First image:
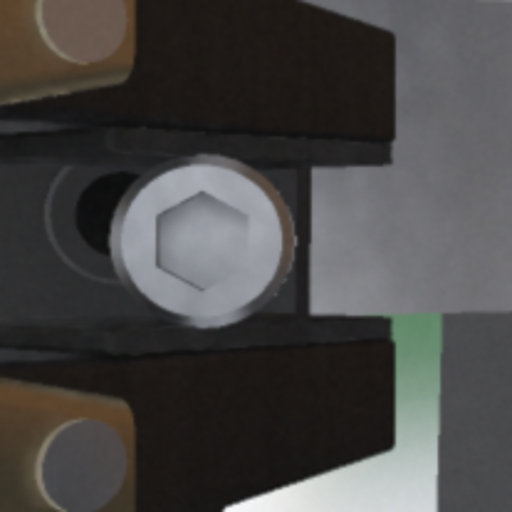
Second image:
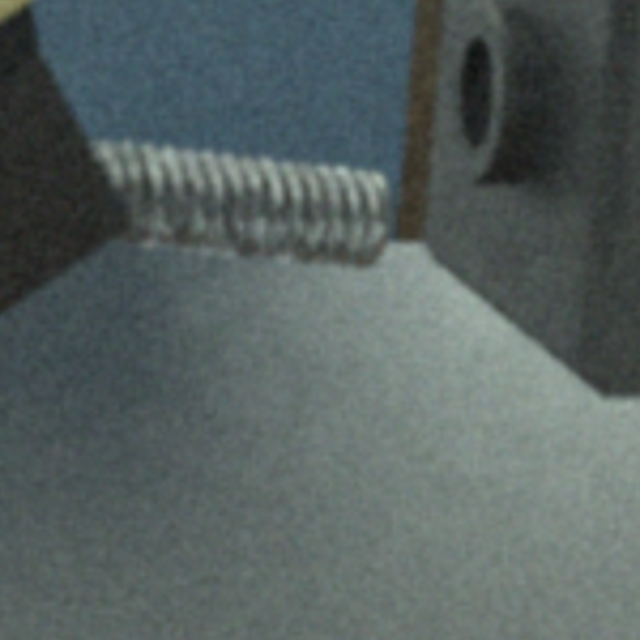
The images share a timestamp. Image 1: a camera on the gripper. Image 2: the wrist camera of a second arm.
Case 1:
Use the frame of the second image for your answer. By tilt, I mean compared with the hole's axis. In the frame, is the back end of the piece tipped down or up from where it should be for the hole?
up

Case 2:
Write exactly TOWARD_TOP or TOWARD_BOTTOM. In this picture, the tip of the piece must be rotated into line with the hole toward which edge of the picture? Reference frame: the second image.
TOWARD_TOP

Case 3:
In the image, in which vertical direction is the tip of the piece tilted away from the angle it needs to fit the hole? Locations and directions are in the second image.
Down

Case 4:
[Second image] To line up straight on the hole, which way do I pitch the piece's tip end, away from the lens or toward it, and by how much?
Toward the lens, 10°

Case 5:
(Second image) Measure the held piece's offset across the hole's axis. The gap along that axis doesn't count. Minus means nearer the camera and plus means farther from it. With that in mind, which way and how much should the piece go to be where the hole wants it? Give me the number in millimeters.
-3 mm

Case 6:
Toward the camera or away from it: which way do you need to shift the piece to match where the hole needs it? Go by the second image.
Toward

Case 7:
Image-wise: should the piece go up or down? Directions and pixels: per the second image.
Up

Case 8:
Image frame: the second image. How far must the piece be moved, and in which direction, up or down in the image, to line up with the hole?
8 mm up

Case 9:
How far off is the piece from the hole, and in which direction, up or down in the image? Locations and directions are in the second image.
8 mm down
